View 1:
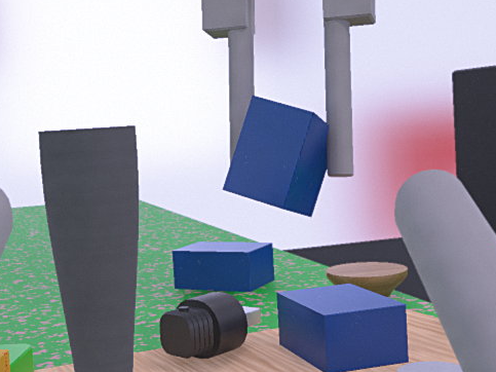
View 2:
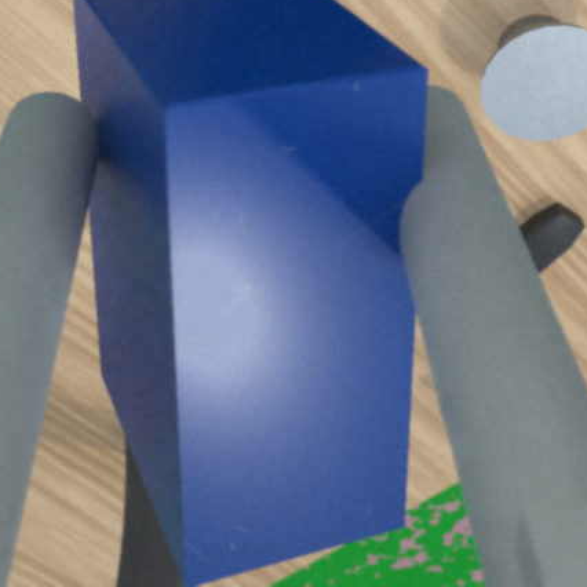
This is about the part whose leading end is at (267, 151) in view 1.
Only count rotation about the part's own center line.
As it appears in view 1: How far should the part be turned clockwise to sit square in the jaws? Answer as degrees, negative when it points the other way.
-19
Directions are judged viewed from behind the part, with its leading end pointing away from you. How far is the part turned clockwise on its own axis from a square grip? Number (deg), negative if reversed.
-19
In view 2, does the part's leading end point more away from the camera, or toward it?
Away
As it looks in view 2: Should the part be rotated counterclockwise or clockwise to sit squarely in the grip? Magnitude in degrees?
19 deg clockwise
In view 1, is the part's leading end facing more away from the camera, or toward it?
Toward
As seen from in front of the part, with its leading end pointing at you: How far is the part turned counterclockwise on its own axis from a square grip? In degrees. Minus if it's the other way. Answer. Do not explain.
-19
